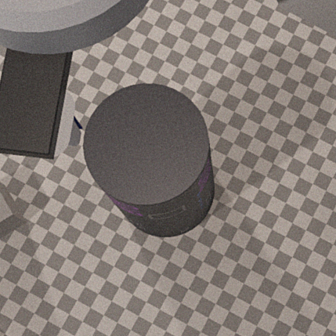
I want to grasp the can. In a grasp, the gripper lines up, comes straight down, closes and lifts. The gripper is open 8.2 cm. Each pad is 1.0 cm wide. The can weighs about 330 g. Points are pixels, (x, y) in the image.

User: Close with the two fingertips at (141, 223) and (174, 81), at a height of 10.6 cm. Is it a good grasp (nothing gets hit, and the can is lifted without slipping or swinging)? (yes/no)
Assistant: yes
